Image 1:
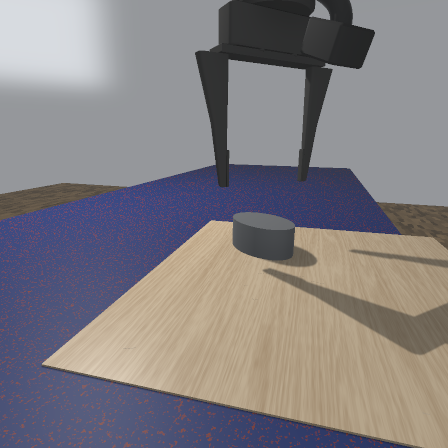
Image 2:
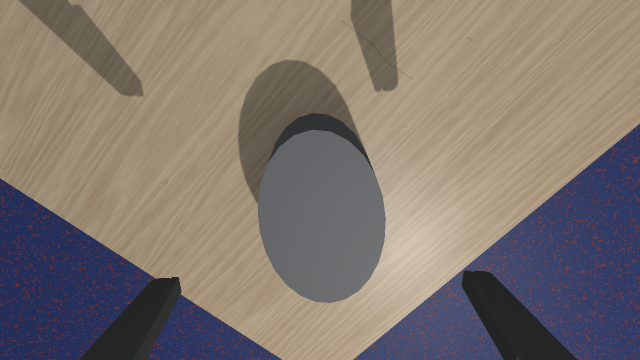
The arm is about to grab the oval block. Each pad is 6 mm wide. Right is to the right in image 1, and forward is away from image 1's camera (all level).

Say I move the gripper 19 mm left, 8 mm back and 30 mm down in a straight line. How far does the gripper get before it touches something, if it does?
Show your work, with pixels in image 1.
Path of the gripper's tip: [265, 183] to [245, 216]
Height above the table: 65 mm to 35 mm
Nothing is in the way.
Answer: All the way
